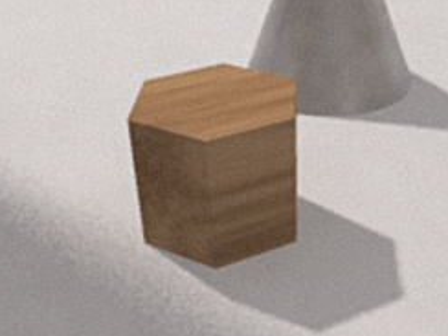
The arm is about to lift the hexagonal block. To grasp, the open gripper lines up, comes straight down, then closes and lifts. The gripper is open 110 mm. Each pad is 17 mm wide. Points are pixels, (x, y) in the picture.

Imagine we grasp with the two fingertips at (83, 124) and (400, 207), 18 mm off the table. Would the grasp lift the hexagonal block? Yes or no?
Yes
